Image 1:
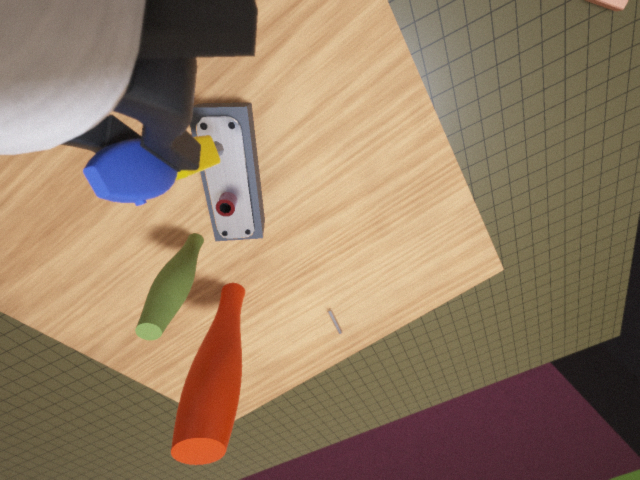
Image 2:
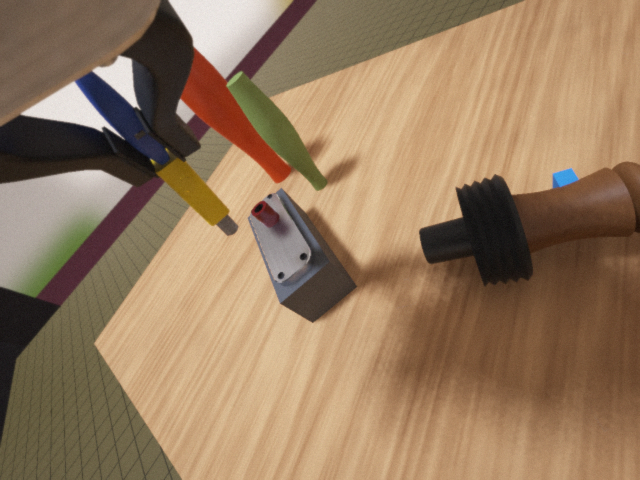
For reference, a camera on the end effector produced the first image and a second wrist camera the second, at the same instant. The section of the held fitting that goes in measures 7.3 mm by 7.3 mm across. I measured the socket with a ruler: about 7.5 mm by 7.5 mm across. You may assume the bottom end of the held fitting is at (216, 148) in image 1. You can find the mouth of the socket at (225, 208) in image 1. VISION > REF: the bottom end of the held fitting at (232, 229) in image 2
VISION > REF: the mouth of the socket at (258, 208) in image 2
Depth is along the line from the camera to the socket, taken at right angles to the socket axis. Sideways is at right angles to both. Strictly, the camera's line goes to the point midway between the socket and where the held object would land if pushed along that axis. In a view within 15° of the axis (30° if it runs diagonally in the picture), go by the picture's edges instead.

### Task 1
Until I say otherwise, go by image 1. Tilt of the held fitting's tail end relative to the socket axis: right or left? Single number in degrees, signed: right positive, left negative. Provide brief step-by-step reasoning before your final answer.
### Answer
Tip at (216, 148)
50 mm back along its center line: (162, 163)
If it were straight, that would be at (191, 178)
The difference has a component of 32.4 px left
At about 3.06 px/mm, that's 32.4 / 3.06 = 10.6 mm
Its tail end leans asin(10.6 / 50) = 12° that way, so its tip points right
Final answer: -12

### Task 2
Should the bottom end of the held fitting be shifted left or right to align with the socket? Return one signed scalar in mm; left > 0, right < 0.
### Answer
-19.8

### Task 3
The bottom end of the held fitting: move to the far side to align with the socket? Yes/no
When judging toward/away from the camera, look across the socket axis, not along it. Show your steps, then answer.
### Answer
Image 1: tip at (216, 148), socket at (225, 208)
Image 2: tip at (232, 229), socket at (258, 208)
Let g be the gap along the axis, d the offset away from image 1's camera, and s the offset to the right in image 1
s ≈ -19.8 mm
In image 1 it looks -27.4 mm out along the axis: 0.43 g + 0.9 d + 0.1 s = -27.4
In image 2 it looks 2.6 mm out along the axis: 0.88 g + 0.32 d + 0.36 s = 2.6
Solving: g = 25.8 mm, d = -40.6 mm
Final answer: Yes
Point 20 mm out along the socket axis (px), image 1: (219, 221)
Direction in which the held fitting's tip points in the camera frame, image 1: [0.06, -0.40, 0.92]
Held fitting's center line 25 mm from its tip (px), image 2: (199, 195)
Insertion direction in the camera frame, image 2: [0.53, 0.52, 0.67]
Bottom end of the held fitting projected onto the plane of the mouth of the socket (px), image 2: (266, 255)
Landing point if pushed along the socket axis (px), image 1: (225, 139)

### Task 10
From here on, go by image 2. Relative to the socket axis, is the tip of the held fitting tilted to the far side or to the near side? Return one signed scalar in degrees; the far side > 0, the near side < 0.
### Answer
9

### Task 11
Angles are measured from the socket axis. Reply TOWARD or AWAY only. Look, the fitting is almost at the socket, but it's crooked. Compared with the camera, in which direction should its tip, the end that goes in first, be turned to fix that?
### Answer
TOWARD
